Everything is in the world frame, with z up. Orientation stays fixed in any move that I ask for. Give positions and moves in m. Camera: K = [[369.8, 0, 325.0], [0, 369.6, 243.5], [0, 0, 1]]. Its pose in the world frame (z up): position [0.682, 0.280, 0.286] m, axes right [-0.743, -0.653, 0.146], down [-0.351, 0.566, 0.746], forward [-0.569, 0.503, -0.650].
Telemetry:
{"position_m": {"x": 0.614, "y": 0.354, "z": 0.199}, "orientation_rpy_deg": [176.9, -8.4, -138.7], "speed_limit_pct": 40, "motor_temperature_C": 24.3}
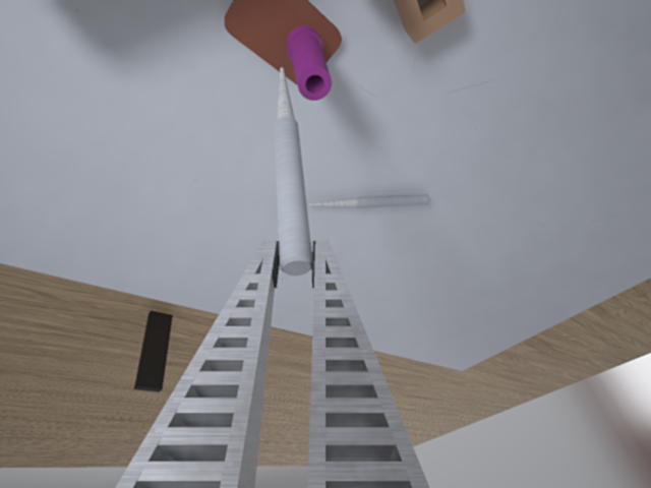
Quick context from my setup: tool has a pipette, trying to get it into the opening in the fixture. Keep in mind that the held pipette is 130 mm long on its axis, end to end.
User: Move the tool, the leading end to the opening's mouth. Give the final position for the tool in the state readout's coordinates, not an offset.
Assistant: {"x": 0.589, "y": 0.353, "z": 0.185}
